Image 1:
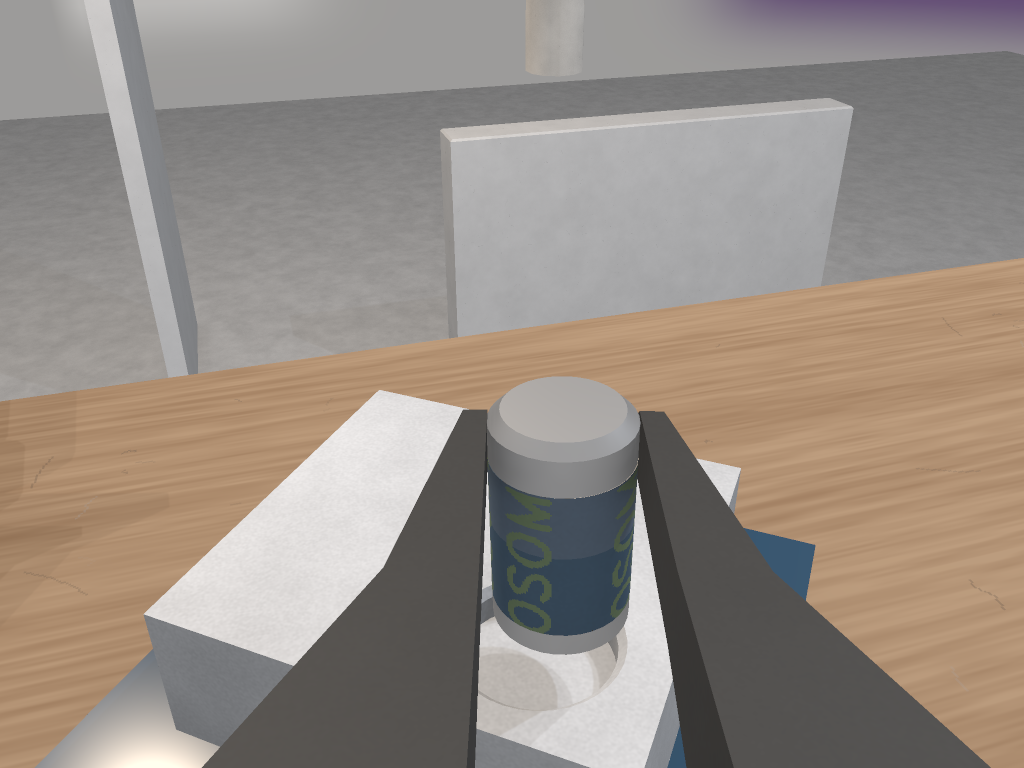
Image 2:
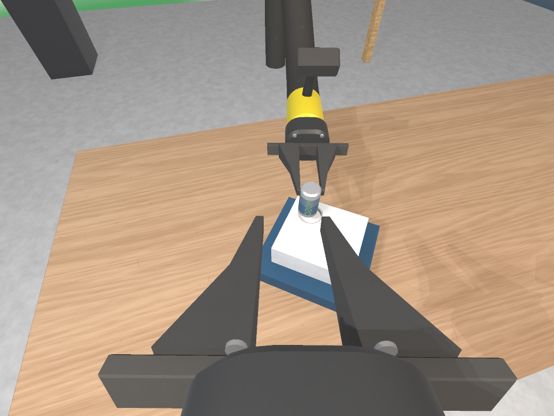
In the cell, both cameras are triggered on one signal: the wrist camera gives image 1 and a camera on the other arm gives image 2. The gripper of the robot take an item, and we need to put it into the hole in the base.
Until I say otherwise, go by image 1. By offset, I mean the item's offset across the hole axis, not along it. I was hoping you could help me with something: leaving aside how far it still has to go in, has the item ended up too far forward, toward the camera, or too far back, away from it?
back
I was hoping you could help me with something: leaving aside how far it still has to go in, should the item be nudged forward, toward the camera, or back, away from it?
forward
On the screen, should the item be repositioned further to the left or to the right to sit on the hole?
It should be repositioned further to the left.
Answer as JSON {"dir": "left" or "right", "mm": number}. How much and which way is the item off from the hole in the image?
{"dir": "right", "mm": 3.9}
